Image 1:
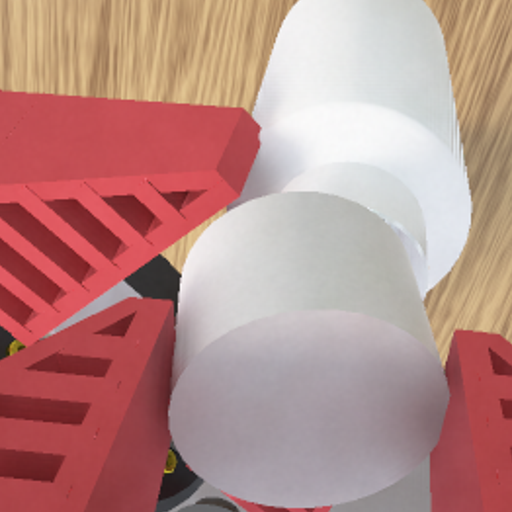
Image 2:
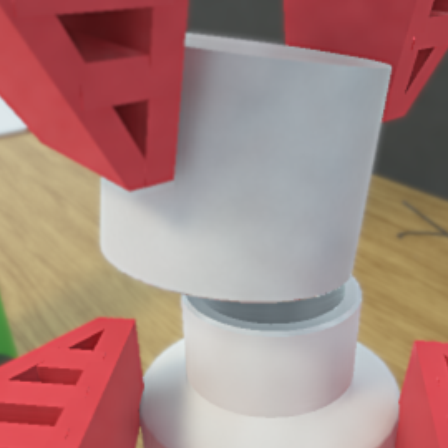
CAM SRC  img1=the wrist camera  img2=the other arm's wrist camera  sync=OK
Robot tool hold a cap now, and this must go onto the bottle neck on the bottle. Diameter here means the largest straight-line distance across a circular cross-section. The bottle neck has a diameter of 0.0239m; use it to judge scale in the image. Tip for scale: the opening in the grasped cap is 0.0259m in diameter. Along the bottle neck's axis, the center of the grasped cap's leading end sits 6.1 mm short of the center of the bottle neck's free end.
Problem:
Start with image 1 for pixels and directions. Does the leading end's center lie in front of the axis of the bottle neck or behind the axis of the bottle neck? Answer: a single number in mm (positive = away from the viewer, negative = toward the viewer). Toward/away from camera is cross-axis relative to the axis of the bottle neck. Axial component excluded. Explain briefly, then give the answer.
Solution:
Image 1: leading end at (297, 293), bottle neck at (342, 281)
Image 2: leading end at (228, 252), bottle neck at (271, 285)
Let g be the gap along the axis, d the offset away from image 1's camera, and s the offset to the right in image 1
s ≈ -6.0 mm
In image 1 it looks 2.0 mm out along the axis: 0.58 g + 0.82 d + 0.04 s = 2.0
In image 2 it looks 4.0 mm out along the axis: 0.88 g - 0.34 d + 0.32 s = 4.0
Solving: g = 6.1 mm, d = -1.6 mm
=> -1.6
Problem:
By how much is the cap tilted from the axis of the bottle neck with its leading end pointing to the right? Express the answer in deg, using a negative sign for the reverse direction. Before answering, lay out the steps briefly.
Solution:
Leading end at (297, 293)
20 mm back along its center line: (308, 398)
If it were straight, that would be at (281, 397)
The difference has a component of 26.6 px to the right
At about 8.84 px/mm, that's 26.6 / 8.84 = 3.0 mm
Its rear end leans asin(3.0 / 20) = 9° that way, so its leading end points to the left
=> -9
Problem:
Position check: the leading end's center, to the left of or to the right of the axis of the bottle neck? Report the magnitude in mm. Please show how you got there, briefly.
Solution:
Leading end at (297, 293), bottle neck at (342, 281)
Gap along the axis ≈ 6.1 mm
Pushed straight on, it lands at (301, 267)
Its miss has a component of 42.9 px to the left
Scale that way ≈ 7.16 px/mm
Offset = 42.9 / 7.16 = 6.0 mm
=> 6.0 mm left
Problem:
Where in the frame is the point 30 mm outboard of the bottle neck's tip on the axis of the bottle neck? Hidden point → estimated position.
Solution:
(331, 438)
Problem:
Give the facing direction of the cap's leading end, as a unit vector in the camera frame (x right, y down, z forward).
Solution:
[-0.07, -0.65, 0.76]
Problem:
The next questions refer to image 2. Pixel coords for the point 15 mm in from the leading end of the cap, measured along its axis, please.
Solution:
(241, 127)
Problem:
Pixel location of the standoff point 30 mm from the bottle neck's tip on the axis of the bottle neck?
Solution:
(276, 38)
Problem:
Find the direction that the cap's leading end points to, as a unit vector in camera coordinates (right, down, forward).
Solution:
[-0.12, 0.88, 0.45]
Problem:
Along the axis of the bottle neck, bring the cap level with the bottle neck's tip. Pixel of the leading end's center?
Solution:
(229, 295)
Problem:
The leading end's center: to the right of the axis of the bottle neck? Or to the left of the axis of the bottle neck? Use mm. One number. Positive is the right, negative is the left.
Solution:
-5.5
